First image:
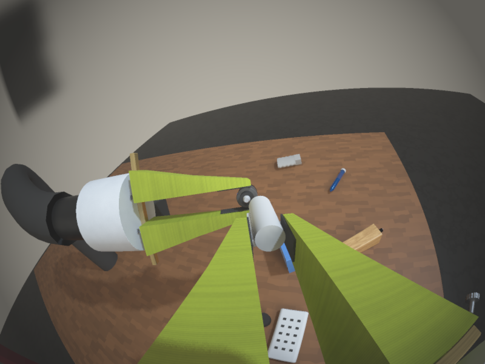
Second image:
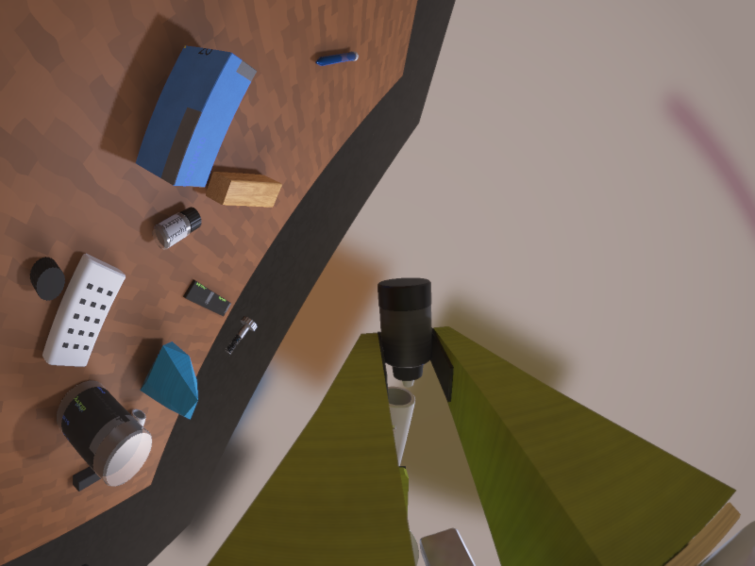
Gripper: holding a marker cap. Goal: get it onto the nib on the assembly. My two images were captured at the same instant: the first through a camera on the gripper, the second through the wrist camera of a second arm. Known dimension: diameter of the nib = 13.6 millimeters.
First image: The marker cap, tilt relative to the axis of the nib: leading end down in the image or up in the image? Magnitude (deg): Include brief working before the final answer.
Leading end at [259, 206]
50 mm back along its center line: [269, 237]
If it were straight, that would be at [262, 224]
The difference has a component of 13.4 px down in the image
At about 1.58 px/mm, that's 13.4 / 1.58 = 8.5 mm
Its back end leans asin(8.5 / 50) = 10° that way, so its leading end points up in the image
=> 10° up
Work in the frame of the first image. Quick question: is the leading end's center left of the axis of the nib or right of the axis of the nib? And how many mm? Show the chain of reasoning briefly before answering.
Leading end at [259, 206], nib at [246, 200]
Gap along the axis ≈ 11.9 mm
Pushed straight on, it lands at [259, 203]
Its miss has a component of 12.9 px right
Scale that way ≈ 1.12 px/mm
Offset = 12.9 / 1.12 = 11.5 mm
=> 11.5 mm right
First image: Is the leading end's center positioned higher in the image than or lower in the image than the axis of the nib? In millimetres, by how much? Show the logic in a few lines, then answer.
Leading end at [259, 206], nib at [246, 200]
Gap along the axis ≈ 11.9 mm
Pushed straight on, it lands at [259, 203]
Its miss has a component of 3.0 px down in the image
Scale that way ≈ 1.1 px/mm
Offset = 3.0 / 1.1 = 2.7 mm
=> 2.7 mm lower
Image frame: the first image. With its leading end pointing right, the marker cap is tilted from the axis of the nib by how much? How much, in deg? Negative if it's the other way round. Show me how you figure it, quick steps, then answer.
Leading end at [259, 206]
50 mm back along its center line: [269, 237]
If it were straight, that would be at [262, 224]
The difference has a component of 7.7 px right
At about 1.69 px/mm, that's 7.7 / 1.69 = 4.6 mm
Its back end leans asin(4.6 / 50) = 5° that way, so its leading end points left
=> -5
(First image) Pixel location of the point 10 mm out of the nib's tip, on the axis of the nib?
[246, 202]
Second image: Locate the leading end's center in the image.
[396, 396]
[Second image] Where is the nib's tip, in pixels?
[408, 384]
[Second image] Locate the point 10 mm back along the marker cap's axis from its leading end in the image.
[393, 412]
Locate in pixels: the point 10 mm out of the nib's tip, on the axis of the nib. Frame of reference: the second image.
[408, 404]
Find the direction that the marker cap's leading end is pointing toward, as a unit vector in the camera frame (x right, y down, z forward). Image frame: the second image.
[0.12, -0.97, -0.22]
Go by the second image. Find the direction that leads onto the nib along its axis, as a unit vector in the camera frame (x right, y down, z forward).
[-0.06, -0.99, -0.16]
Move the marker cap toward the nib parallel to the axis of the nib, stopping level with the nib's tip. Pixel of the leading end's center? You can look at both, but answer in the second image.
[395, 374]
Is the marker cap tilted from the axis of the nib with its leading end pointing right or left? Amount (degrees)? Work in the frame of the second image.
11° right
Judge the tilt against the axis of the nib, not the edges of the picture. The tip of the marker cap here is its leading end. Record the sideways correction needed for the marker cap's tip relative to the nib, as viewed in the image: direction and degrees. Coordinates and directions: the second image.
Left, 11°
